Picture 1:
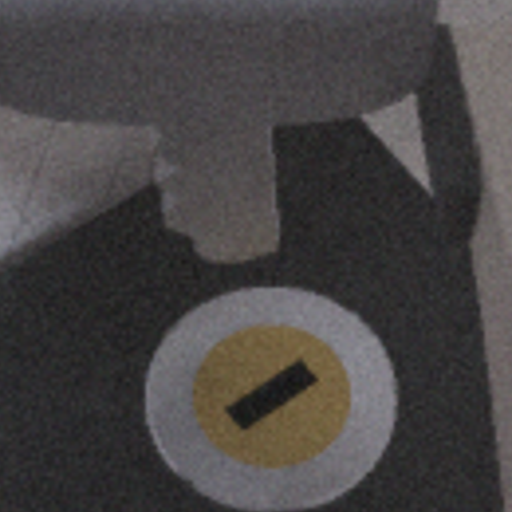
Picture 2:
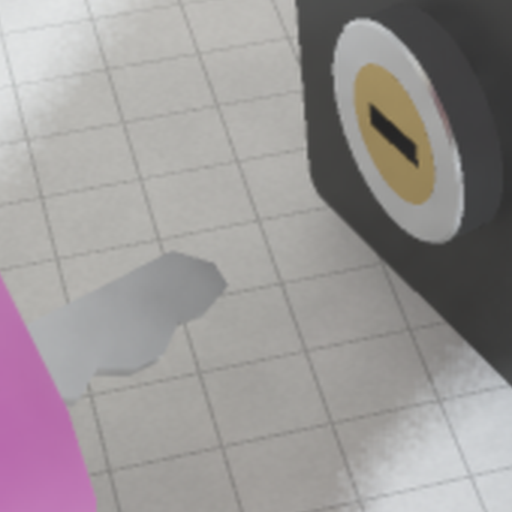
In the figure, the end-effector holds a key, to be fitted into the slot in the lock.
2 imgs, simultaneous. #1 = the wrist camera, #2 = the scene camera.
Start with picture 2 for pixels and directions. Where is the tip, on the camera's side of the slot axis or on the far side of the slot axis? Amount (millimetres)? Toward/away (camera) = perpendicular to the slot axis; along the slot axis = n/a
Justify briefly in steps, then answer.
Picture 2: tip at x=217, y=278, slot at x=393, y=134
Picture 1: tip at x=226, y=247, slot at x=271, y=395
Let g be the gap along the axis, d the offset away from picture 2's camera, and s the offset downward in picture 2
s ≈ 6.2 mm
In picture 2 it looks 20.7 mm out along the axis: 0.91 g + 0.41 d - 0.01 s = 20.7
In picture 1 it looks 11.3 mm out along the axis: 0.28 g + 0.96 d - 0.02 s = 11.3
Solving: g = 20.1 mm, d = 6.0 mm
=> Far side, 6.0 mm
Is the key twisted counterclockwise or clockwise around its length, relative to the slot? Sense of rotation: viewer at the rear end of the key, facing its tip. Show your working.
Across its tip, its midline runs from x=211, y=267 to x=224, y=289
Matched to the slot, that would run from x=210, y=272 to x=225, y=285
So it's rolled about 37° clockwise
=> Clockwise
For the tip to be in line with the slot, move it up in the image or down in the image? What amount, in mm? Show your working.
Tip at x=217, y=278, slot at x=393, y=134
Gap along the axis ≈ 19.9 mm
Pushed straight in, it lands at x=394, y=203
Its miss has a component of 63.8 px down in the image
Scale that way ≈ 10.32 px/mm
Offset = 63.8 / 10.32 = 6.2 mm
=> Up, 6.2 mm
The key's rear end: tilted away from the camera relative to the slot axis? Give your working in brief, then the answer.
If it were straight, the key would be seen about 71° from end-on
It's seen about 67° from end-on
Its rear end leans 71 - 67 = 4° towards the camera, so its tip points away from the camera
=> No
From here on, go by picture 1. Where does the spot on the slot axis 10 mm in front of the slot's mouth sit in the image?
x=279, y=364
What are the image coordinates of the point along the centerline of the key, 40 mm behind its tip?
x=190, y=34
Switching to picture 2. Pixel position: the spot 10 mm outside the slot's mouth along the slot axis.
x=304, y=171
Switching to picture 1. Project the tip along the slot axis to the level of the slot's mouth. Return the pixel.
x=219, y=322
